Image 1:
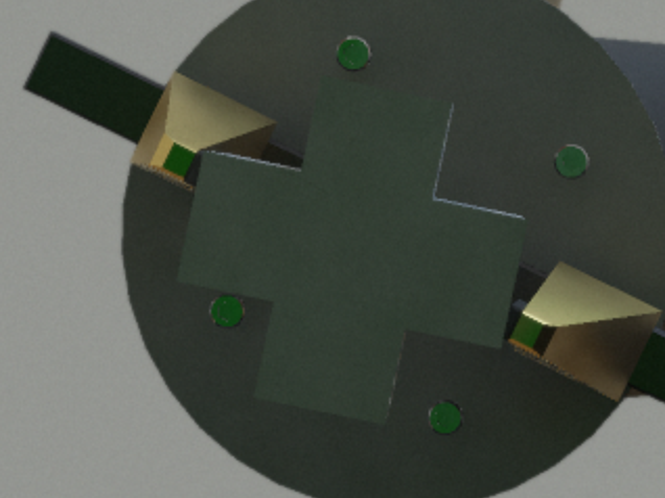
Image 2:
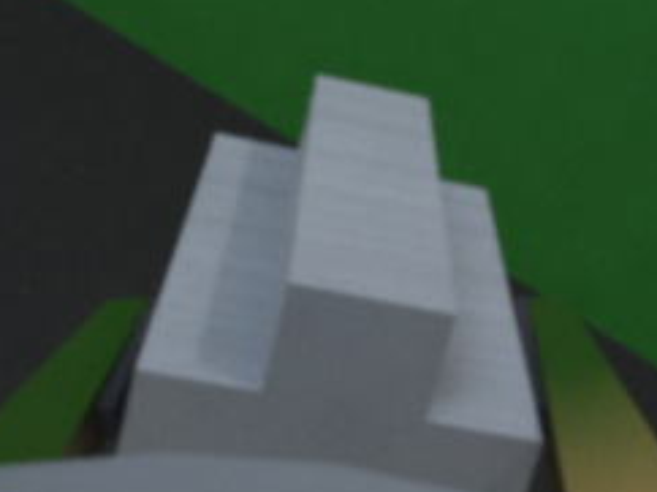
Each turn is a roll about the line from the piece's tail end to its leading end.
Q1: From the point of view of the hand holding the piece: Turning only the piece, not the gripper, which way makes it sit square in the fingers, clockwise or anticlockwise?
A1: Anticlockwise

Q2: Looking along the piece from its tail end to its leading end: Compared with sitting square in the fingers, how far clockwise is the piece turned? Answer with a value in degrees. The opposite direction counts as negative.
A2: 14
